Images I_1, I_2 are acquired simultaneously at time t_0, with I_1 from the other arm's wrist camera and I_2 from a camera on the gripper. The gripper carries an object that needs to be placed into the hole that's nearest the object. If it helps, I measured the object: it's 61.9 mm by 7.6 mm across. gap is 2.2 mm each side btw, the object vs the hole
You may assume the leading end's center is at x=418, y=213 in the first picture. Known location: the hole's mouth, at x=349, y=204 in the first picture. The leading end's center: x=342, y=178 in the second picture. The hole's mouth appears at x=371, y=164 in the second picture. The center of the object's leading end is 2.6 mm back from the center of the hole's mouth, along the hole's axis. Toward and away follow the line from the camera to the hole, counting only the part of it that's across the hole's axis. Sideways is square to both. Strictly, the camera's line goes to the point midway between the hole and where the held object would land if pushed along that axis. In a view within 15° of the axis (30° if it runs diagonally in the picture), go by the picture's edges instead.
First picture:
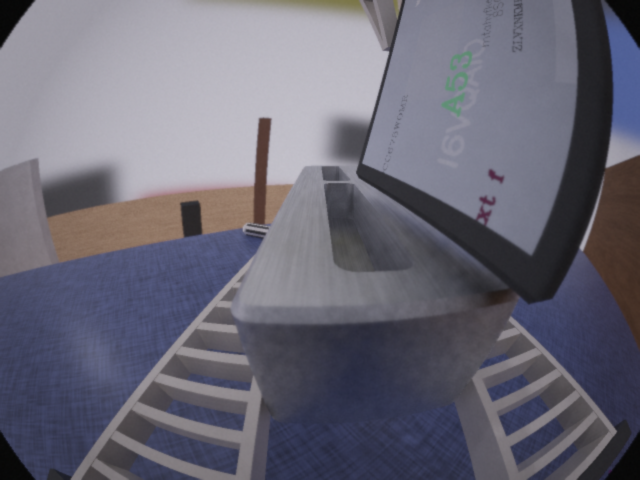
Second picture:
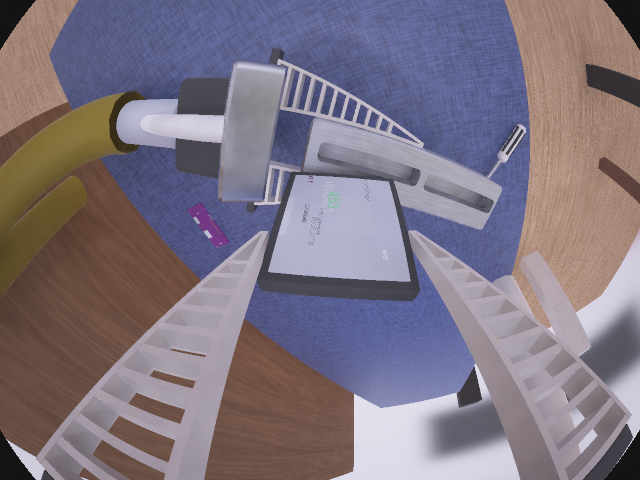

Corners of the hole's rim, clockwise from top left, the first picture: x=323, y=183, x=353, y=183, x=421, y=269, x=334, y=272
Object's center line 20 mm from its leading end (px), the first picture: x=447, y=122
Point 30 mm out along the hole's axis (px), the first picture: x=349, y=89
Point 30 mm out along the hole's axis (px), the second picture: x=383, y=180
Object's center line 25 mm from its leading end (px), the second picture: x=341, y=203
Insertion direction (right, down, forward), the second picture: [0.02, -0.55, 0.84]
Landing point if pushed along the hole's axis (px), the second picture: x=342, y=177
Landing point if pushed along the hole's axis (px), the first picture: x=416, y=224

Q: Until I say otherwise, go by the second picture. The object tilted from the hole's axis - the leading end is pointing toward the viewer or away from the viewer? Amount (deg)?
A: 10.9° toward

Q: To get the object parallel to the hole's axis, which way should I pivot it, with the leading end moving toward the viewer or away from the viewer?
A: Away

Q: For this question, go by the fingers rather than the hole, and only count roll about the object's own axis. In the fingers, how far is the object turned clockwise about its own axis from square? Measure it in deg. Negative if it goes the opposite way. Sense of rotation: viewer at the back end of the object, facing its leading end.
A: 0.8

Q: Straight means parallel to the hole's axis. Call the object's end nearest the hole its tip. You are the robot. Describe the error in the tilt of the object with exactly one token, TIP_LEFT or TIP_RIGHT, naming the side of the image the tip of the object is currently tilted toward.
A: TIP_RIGHT

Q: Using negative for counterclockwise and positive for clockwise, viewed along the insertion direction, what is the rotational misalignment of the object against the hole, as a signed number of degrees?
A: -11.5°

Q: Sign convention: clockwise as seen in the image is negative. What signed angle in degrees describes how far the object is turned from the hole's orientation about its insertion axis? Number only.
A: 11.5

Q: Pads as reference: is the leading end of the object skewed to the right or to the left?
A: Right
